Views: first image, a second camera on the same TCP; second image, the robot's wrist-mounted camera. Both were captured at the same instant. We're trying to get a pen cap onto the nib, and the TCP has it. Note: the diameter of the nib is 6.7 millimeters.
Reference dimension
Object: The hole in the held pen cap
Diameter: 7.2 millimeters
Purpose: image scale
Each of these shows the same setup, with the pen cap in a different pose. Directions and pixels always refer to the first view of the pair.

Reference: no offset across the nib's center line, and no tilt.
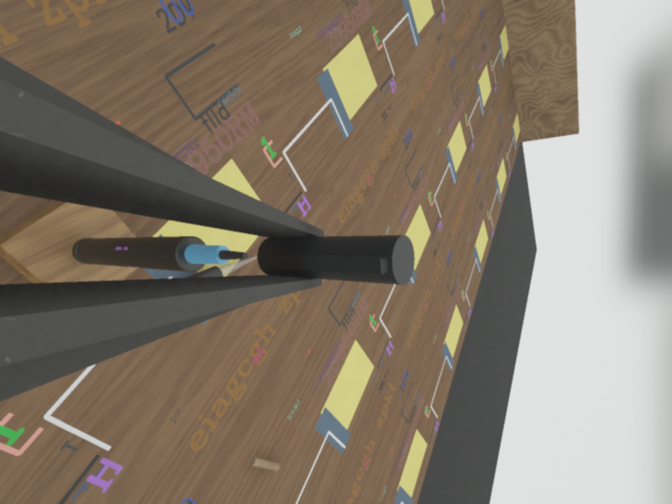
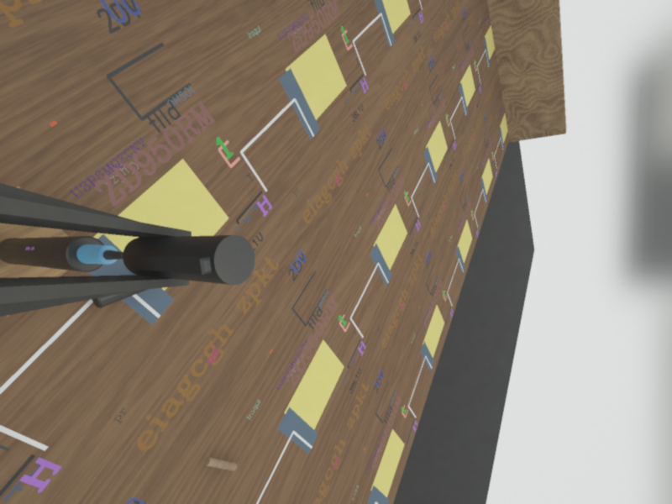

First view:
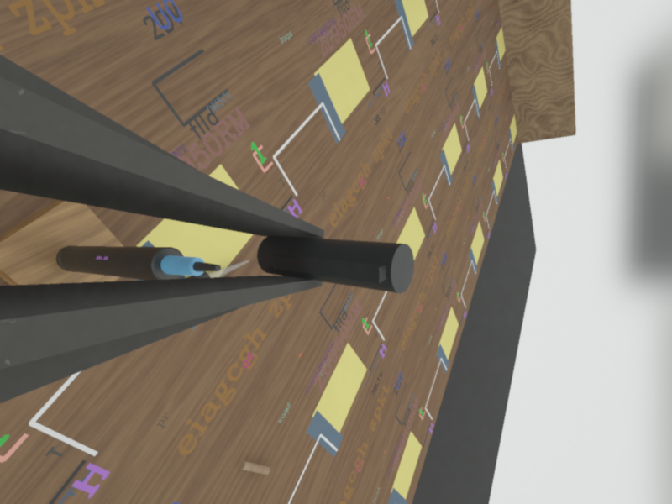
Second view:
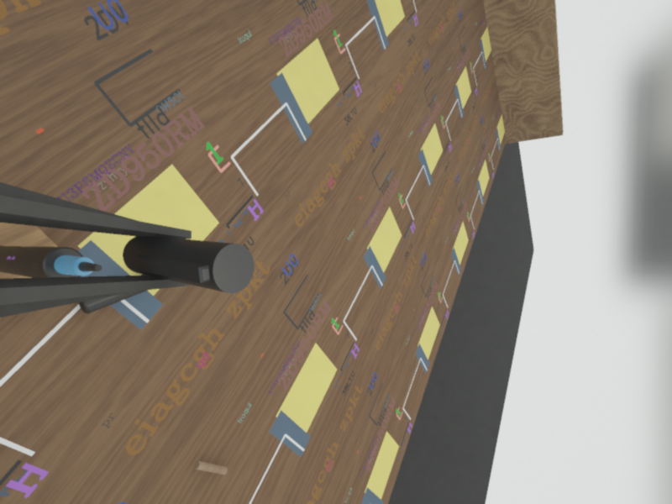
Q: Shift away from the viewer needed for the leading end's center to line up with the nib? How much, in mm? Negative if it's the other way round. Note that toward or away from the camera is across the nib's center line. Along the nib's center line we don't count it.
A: -4
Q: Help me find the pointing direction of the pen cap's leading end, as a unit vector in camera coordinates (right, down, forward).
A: [-0.80, -0.08, 0.60]
